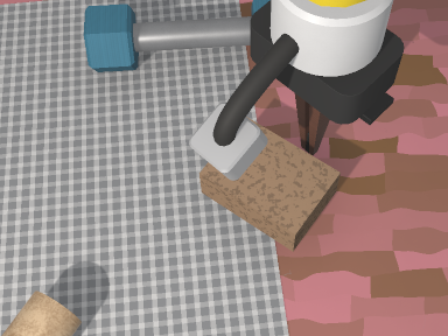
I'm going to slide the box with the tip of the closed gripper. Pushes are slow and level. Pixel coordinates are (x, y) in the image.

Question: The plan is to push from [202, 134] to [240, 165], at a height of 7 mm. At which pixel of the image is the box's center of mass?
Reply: [269, 182]

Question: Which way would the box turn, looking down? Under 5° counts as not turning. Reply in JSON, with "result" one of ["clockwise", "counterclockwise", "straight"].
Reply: {"result": "straight"}
